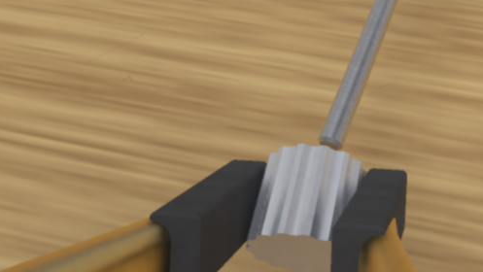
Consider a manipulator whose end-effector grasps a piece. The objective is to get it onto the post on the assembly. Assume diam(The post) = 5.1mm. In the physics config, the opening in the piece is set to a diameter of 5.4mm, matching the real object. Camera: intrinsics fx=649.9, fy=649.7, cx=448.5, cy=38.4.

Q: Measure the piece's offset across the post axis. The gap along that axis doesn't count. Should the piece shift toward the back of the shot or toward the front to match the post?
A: Toward the back
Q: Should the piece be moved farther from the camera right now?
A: Yes
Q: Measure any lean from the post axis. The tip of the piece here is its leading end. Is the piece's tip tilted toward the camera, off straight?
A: No.
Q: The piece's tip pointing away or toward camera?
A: away
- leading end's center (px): [318, 168]
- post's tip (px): [329, 146]
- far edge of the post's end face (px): [327, 149]
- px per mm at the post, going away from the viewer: 2.2
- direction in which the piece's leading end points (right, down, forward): [0.07, -0.78, 0.62]
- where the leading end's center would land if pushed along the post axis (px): [328, 143]
